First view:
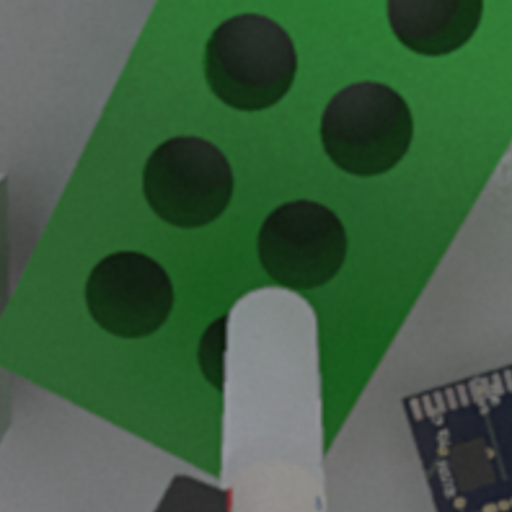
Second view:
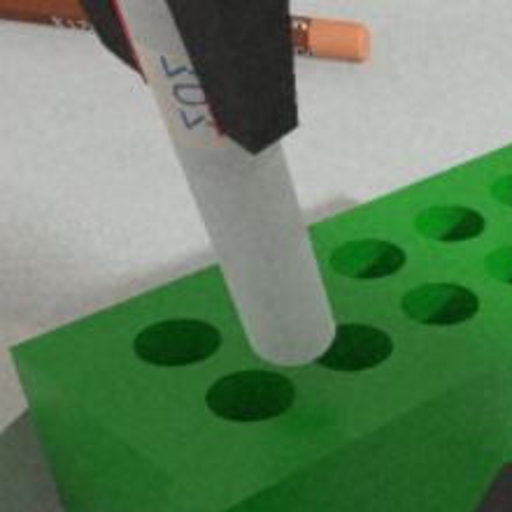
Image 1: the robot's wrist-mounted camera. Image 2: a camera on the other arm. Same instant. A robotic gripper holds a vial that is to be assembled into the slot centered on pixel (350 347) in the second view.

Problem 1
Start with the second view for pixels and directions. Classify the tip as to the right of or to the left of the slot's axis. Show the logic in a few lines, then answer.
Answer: Tip at [293, 336], slot at [350, 347]
Gap along the axis ≈ 7.2 mm
Pushed straight in, it lands at [299, 376]
Its miss has a component of 54.4 px left
Scale that way ≈ 6.85 px/mm
Offset = 54.4 / 6.85 = 7.9 mm
=> left

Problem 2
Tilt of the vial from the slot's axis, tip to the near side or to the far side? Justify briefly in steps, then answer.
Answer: If it were straight, the vial would be seen about 55° from end-on
It's seen about 41° from end-on
Its rear end leans 55 - 41 = 14° to the near side, so its tip points to the far side
=> far side

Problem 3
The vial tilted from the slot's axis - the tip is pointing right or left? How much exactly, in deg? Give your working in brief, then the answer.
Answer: Tip at [293, 336]
30 mm back along its center line: [241, 183]
If it were straight, that would be at [264, 145]
The difference has a component of 26.9 px left
At about 8.24 px/mm, that's 26.9 / 8.24 = 3.3 mm
Its rear end leans asin(3.3 / 30) = 6° that way, so its tip points right
=> 6 degrees right

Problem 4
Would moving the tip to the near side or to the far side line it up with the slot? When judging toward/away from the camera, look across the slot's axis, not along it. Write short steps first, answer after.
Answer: Tip at [293, 336], slot at [350, 347]
Gap along the axis ≈ 7.2 mm
Pushed straight in, it lands at [299, 376]
Its miss has a component of 25.0 px to the near side
Scale that way ≈ 3.89 px/mm
Offset = 25.0 / 3.89 = 6.4 mm
=> far side
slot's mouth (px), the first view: [302, 245]
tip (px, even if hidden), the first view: [272, 323]
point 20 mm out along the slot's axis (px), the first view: [301, 276]
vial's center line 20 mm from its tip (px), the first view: [272, 403]
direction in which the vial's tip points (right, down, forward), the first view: [0.00, -0.61, 0.79]
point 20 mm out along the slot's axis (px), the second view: [337, 232]
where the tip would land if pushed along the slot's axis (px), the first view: [273, 311]

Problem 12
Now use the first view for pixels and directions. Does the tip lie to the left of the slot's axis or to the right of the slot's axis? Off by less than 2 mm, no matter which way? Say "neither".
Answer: left
